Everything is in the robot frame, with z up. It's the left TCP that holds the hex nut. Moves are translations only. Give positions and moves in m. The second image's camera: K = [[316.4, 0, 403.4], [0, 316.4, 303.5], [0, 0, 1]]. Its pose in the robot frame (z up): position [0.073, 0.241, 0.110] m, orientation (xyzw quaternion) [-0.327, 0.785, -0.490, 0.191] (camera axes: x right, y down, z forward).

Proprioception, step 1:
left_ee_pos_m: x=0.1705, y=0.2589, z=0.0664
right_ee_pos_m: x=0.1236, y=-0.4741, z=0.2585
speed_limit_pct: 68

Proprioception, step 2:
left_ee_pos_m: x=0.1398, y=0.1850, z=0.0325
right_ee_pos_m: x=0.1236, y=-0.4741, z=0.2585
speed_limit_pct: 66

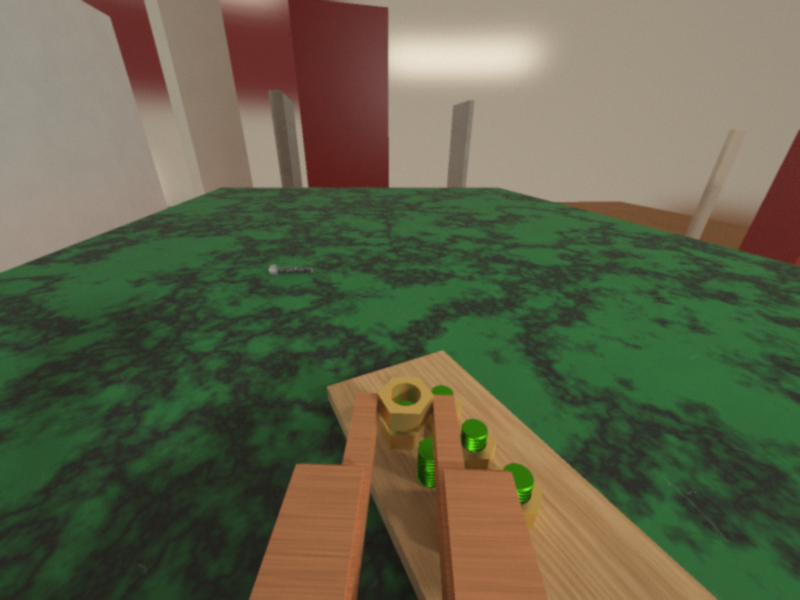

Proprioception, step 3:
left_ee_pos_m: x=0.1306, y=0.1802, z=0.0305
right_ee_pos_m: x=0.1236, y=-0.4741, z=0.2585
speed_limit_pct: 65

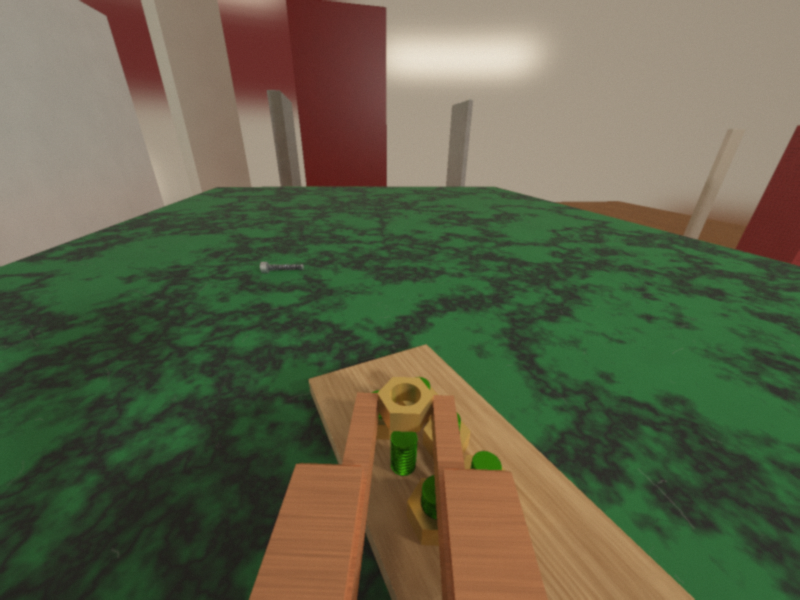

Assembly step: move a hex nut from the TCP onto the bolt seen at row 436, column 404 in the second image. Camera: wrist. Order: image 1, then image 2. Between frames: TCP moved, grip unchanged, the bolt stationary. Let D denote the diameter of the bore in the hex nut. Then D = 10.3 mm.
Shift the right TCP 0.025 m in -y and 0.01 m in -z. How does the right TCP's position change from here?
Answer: x=0.0000, y=-0.0250, z=-0.0100

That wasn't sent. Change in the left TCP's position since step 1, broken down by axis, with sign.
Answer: x=-0.0399, y=-0.0787, z=-0.0359

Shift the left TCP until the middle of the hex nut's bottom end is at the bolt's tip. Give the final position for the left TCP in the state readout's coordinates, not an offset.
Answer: x=0.1306, y=0.1803, z=0.0189

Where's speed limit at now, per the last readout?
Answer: 65%
